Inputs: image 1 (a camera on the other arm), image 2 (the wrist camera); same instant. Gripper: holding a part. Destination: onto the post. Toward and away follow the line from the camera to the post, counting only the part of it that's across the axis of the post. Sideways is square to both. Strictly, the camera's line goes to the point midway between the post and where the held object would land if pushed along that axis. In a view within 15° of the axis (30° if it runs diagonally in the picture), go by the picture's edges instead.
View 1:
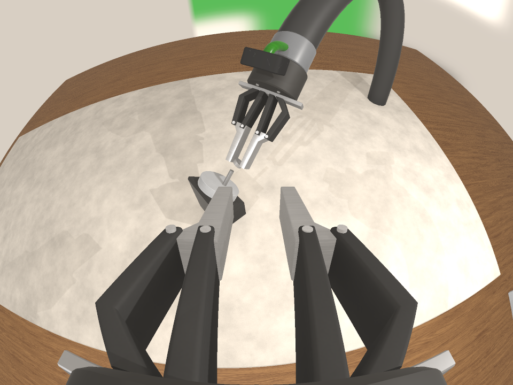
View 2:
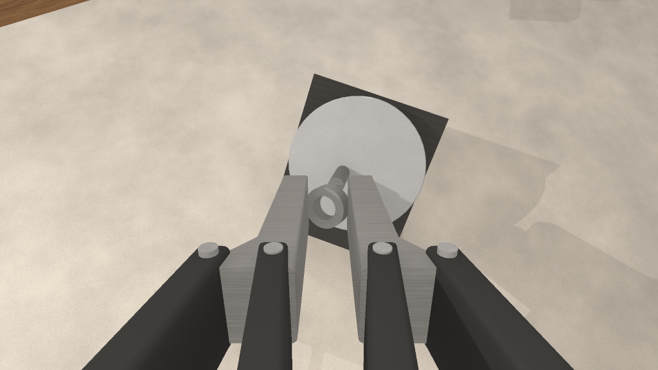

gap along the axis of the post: 10.8 mm
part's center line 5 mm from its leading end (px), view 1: (239, 162)
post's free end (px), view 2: (335, 185)
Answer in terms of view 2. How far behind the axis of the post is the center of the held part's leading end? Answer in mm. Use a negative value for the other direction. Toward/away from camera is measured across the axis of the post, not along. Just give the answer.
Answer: +4.5
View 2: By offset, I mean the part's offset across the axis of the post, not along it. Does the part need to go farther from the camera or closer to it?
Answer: Closer to the camera, by 4.5 mm.
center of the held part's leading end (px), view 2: (331, 204)
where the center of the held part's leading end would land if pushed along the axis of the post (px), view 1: (233, 170)
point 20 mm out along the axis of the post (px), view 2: (328, 199)
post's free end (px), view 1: (232, 170)
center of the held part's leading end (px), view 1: (236, 164)
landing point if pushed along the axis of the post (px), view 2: (334, 196)
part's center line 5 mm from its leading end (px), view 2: (325, 207)
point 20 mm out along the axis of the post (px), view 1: (238, 159)
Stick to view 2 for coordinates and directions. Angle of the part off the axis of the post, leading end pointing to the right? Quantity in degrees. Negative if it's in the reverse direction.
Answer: +16.0
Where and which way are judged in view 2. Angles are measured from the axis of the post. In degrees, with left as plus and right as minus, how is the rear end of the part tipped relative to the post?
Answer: +16.0°
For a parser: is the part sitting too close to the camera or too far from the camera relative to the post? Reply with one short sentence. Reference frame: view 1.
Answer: It is too far from the camera.
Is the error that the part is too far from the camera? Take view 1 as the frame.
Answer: Yes
